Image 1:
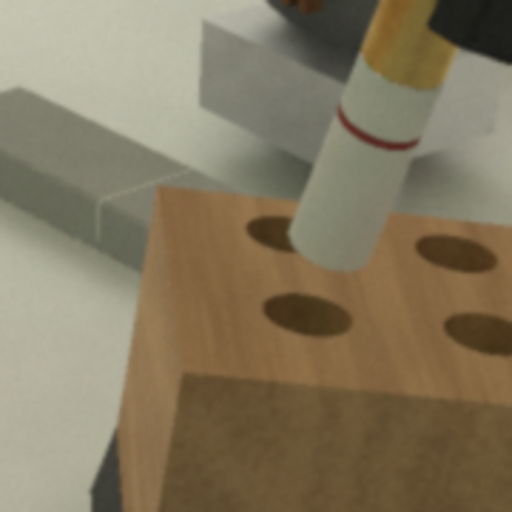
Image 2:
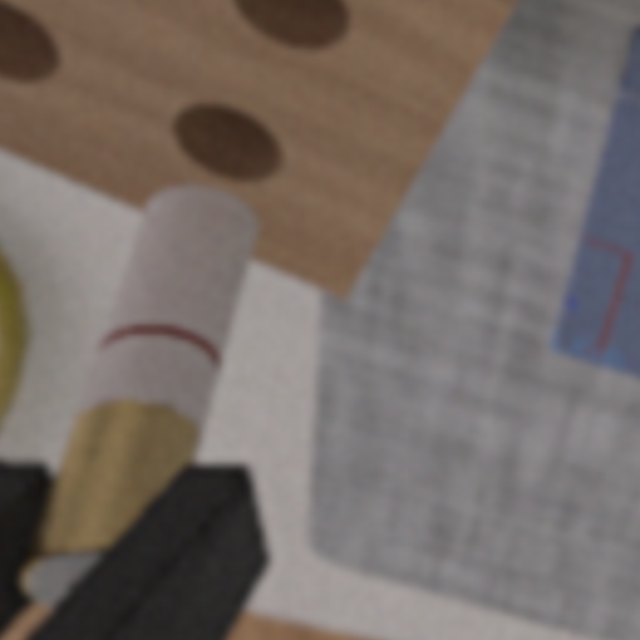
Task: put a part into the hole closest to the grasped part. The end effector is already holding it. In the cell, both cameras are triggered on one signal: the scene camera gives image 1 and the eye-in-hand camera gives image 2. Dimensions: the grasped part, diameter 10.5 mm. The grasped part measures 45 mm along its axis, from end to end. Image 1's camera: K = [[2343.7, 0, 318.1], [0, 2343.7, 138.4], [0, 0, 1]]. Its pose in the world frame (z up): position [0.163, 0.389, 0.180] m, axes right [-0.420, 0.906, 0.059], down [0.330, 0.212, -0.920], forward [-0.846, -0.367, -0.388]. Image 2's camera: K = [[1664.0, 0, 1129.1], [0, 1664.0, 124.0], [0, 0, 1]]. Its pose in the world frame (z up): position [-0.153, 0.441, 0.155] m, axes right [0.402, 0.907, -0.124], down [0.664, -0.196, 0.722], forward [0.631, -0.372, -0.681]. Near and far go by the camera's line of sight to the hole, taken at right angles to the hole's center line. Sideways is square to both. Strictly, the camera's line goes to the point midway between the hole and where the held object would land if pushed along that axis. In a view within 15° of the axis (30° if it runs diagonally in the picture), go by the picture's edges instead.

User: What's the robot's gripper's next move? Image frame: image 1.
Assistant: Tilt the part's back end 9.0 degrees to the left and 11.0 degrees away from the viewer, pivoting on its leading end. Move the part 1 mm to the left and 2 mm away from the viewer. Then slide it straight in.
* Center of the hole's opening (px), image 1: (307, 314)
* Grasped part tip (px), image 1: (328, 246)
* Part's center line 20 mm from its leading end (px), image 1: (381, 117)
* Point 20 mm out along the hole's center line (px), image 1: (336, 170)
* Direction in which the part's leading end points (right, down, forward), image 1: [-0.31, 0.79, 0.53]
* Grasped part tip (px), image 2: (202, 219)
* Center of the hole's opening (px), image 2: (228, 143)
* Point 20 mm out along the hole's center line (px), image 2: (135, 277)
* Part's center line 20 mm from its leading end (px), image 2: (157, 368)
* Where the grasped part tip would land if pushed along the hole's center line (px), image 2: (249, 150)
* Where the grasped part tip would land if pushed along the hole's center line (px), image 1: (313, 323)

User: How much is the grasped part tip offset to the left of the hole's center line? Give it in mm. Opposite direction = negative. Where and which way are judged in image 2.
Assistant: -2
